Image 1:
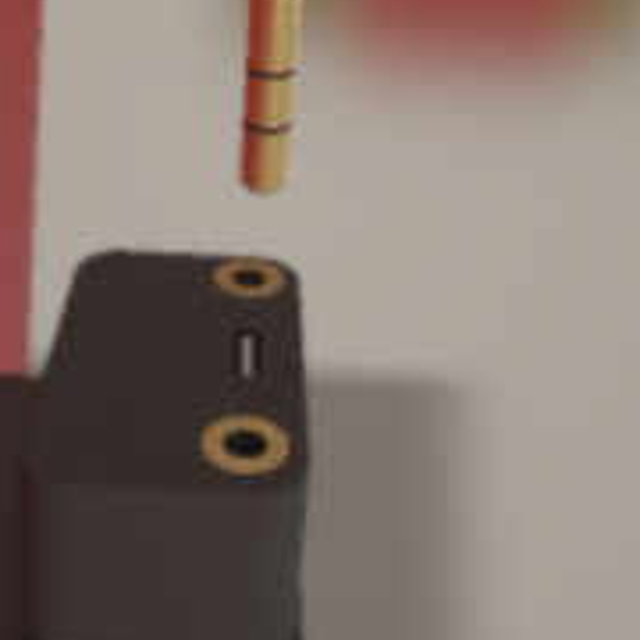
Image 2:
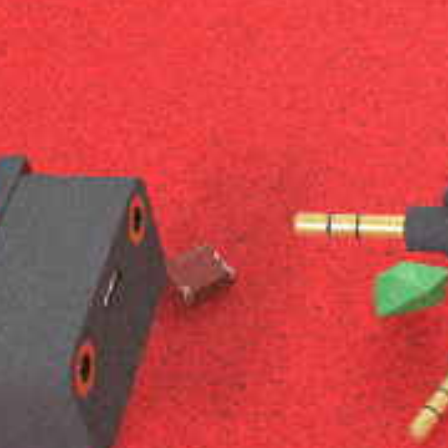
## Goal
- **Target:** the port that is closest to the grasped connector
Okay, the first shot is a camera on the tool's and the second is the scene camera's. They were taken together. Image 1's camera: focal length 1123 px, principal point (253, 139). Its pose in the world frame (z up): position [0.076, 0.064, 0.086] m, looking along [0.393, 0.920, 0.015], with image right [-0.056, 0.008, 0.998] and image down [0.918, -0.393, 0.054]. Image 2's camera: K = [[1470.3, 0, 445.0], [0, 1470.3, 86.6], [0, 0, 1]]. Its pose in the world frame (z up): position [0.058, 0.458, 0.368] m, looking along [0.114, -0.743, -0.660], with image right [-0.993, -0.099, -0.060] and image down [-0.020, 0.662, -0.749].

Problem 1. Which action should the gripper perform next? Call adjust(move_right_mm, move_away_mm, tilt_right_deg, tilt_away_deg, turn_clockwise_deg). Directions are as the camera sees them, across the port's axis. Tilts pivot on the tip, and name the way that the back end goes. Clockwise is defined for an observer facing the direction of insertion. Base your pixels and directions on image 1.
adjust(0.0, 0.1, 0, 0, 0)

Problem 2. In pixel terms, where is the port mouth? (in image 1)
(245, 444)

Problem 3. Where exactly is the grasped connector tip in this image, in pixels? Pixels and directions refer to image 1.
(262, 186)

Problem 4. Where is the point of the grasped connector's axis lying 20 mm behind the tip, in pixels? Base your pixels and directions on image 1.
(271, 45)

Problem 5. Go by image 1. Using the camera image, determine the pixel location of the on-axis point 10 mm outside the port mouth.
(249, 388)

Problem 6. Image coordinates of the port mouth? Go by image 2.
(137, 219)

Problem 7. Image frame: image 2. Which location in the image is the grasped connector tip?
(295, 224)

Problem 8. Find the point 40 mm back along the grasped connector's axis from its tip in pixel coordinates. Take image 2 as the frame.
(446, 229)

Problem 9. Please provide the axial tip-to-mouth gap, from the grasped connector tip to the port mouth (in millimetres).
42.7 mm

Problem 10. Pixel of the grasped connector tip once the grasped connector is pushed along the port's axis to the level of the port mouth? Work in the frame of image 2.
(137, 219)

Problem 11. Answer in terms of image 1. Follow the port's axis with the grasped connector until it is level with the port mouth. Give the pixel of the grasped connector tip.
(245, 444)

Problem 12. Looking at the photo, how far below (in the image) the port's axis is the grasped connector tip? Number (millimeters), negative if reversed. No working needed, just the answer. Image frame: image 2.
-0.1

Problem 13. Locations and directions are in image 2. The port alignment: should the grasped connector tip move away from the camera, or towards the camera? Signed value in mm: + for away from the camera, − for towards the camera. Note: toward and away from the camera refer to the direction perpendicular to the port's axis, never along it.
-0.1
